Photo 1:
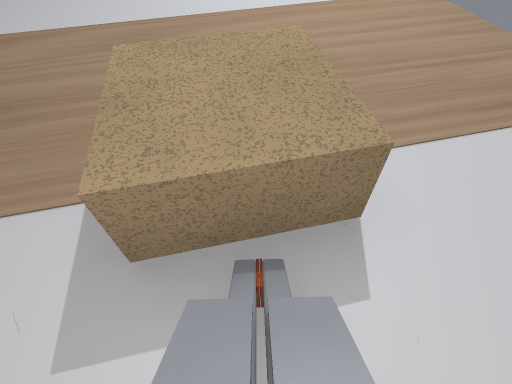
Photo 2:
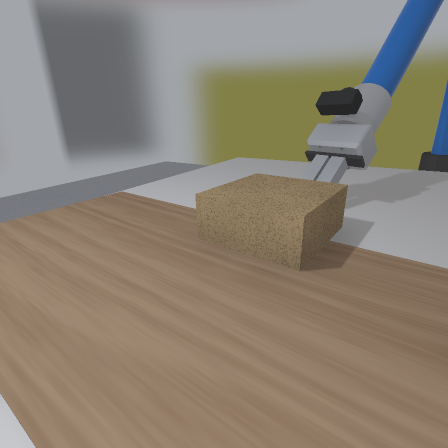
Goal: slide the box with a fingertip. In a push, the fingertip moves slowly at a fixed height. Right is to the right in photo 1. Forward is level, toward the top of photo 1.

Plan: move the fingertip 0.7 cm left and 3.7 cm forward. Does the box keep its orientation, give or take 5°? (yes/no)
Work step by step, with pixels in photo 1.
The push goes from (259, 267) to (246, 204).
In photo 1, it goes mostly up.
The center of mass is at (228, 124). Projected to the push's height, it's at (231, 151).
The push's line passes through the center of mass.
Pushing up, through the center of mass, slides it with almost no turn.
Answer: yes

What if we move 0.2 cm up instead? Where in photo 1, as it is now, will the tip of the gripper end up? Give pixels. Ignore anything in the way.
(259, 266)

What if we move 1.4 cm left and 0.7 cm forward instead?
(231, 254)
